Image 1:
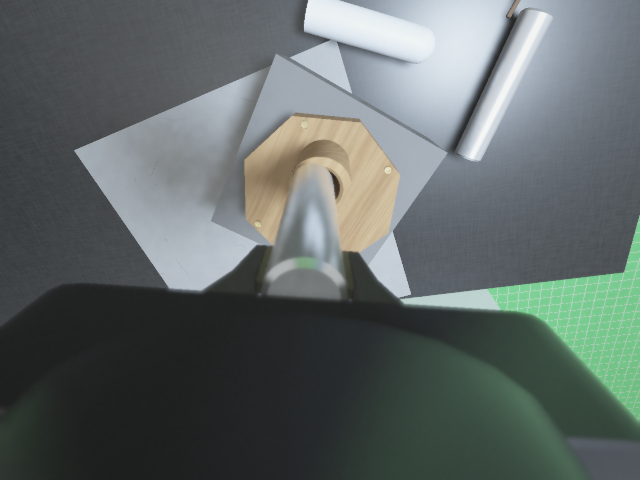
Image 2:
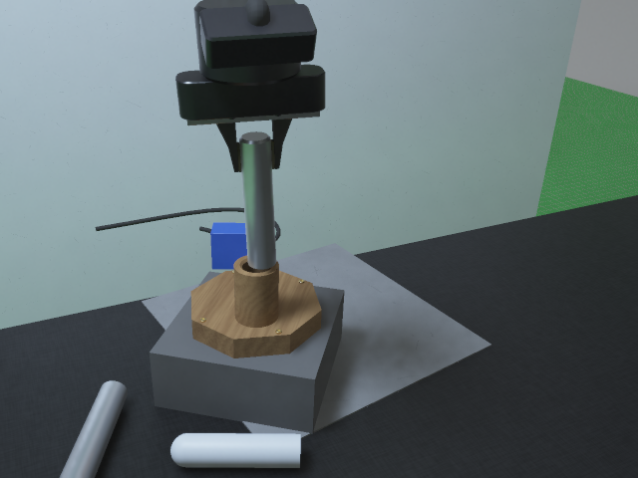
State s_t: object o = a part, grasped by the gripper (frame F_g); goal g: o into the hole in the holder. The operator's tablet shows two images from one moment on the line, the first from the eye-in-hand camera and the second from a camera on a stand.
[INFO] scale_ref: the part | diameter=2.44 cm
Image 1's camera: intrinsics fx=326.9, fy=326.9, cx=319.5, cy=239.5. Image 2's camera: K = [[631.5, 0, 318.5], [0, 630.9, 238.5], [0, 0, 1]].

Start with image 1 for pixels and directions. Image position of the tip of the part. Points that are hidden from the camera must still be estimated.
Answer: (312, 183)

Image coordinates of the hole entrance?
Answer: (319, 189)

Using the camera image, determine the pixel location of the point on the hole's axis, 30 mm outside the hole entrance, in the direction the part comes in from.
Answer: (316, 207)

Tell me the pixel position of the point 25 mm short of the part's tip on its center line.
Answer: (311, 196)

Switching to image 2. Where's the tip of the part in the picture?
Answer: (262, 263)

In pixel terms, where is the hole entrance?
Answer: (256, 264)

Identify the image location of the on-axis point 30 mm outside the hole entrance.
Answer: (256, 233)

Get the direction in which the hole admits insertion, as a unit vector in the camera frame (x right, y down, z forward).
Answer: [-0.04, 0.89, 0.45]

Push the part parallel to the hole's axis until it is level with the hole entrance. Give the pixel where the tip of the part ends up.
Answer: (262, 266)

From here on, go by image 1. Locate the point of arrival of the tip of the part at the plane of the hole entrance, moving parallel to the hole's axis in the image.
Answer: (312, 181)

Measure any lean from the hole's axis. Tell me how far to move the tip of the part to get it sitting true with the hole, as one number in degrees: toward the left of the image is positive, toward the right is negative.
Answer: -3°

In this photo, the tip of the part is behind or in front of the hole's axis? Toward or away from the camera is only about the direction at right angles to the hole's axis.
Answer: In front

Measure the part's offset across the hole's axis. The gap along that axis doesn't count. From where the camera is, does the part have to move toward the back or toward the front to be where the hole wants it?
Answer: back

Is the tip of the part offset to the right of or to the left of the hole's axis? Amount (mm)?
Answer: 5 mm left

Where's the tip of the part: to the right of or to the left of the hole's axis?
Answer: Left

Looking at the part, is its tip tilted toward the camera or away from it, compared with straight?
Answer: away

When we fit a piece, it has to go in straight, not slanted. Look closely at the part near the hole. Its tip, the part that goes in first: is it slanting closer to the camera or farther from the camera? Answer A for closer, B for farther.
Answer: B

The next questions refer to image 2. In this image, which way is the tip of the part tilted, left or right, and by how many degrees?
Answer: Right, 3 degrees

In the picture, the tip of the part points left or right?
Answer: right
